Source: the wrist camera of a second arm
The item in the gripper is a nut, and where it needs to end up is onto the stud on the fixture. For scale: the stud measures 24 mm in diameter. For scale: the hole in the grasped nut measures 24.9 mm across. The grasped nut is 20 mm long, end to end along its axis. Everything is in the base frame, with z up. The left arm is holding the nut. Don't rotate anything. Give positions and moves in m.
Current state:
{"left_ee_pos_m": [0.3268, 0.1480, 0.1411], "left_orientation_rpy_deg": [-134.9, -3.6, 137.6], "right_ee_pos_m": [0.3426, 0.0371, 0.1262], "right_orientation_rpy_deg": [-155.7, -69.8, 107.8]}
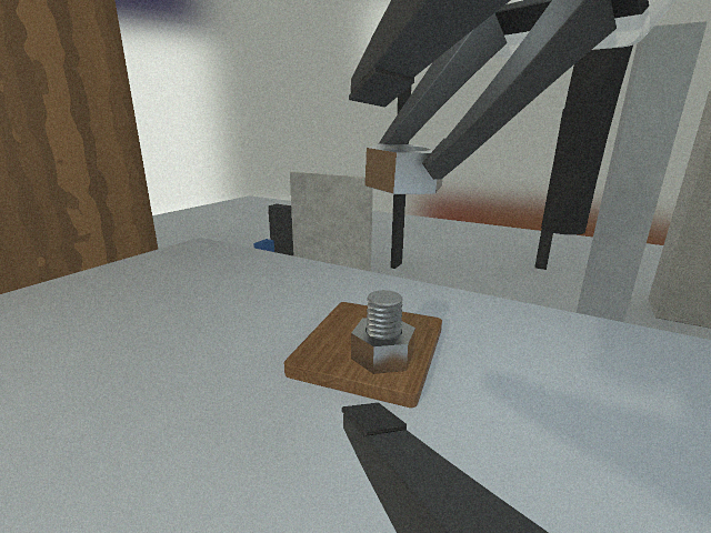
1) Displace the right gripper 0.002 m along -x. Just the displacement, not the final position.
[-0.0020, 0.0000, 0.0000]
